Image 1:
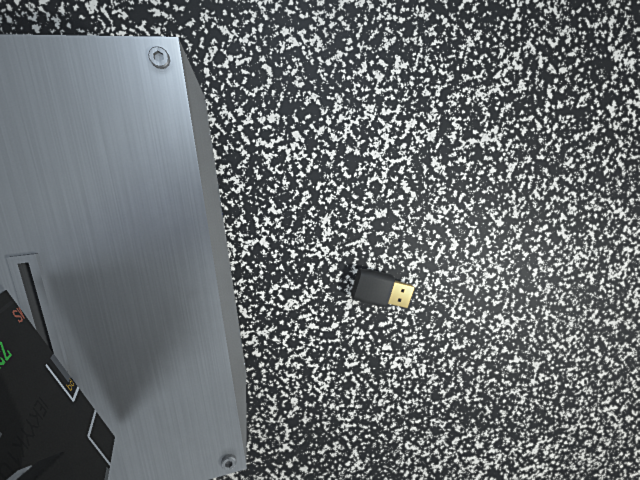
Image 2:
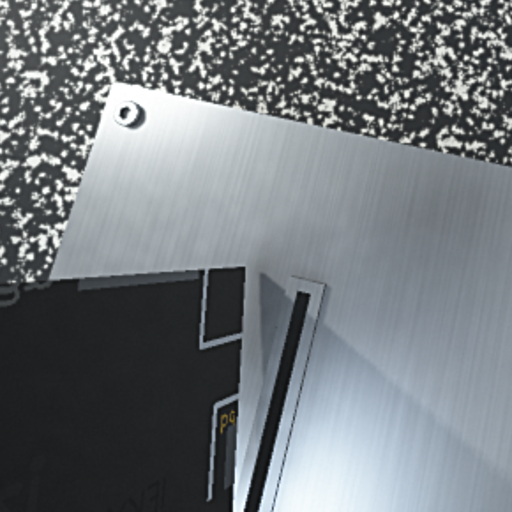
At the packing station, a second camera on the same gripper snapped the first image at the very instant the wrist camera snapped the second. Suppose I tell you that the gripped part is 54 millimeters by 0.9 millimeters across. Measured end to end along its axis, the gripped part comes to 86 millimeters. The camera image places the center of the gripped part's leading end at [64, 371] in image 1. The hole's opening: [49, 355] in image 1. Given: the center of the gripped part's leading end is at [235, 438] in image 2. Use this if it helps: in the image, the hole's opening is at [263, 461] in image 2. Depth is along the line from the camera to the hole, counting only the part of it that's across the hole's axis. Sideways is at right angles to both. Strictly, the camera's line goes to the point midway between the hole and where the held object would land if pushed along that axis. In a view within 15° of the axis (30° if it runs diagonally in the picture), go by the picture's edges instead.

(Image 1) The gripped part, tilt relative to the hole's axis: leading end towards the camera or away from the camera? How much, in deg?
Away, 11 degrees
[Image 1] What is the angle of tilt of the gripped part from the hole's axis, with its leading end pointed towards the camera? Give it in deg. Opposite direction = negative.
-11
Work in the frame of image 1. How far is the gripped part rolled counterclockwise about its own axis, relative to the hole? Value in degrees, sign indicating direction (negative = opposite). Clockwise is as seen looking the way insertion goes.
+15
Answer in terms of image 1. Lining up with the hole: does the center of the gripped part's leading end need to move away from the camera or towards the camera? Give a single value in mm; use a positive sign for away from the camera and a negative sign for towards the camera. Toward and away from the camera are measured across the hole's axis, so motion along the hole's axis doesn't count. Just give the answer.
+1
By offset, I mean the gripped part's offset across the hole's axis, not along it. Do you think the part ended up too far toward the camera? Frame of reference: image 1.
Yes
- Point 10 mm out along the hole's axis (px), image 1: [25, 376]
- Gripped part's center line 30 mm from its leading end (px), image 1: [23, 450]
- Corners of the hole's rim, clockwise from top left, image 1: [17, 263], [28, 262], [77, 436], [67, 438]
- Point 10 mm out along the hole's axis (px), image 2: [241, 492]
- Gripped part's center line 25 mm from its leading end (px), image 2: [114, 506]
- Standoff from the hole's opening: 4 mm
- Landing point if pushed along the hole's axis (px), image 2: [242, 429]
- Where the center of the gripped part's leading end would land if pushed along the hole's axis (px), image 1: [71, 364]
